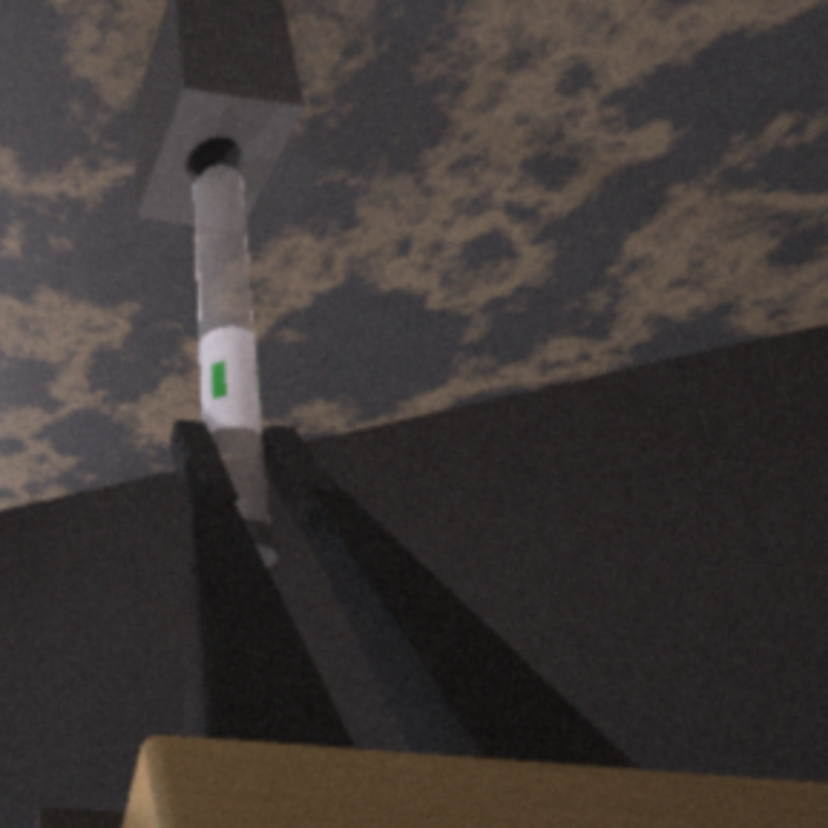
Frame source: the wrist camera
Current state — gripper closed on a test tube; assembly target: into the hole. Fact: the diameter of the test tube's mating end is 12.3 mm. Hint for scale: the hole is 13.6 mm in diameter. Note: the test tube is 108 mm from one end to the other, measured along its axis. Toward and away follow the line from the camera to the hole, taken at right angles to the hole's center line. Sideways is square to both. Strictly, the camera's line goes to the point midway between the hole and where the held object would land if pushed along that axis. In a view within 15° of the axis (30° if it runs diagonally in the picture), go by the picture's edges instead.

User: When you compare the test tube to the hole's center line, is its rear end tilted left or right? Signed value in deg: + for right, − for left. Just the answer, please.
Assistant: -2.2
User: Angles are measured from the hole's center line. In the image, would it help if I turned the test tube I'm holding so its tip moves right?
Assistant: No
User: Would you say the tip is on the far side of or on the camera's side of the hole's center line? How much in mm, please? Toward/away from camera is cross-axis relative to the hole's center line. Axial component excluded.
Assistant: 2 mm to the far side
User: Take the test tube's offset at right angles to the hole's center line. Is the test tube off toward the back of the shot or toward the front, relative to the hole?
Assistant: Toward the back
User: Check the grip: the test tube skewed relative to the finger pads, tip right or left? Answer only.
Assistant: Right
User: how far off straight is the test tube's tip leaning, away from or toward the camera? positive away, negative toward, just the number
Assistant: -1.6°
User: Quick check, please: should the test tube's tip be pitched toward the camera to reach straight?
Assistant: No
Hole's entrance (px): (215, 160)
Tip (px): (217, 182)
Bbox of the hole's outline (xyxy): [189, 139, 241, 181]
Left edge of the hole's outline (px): (189, 166)
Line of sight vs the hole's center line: 39.6 deg
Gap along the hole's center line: 7 mm
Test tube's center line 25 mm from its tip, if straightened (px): (225, 249)
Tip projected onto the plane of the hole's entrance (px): (216, 165)
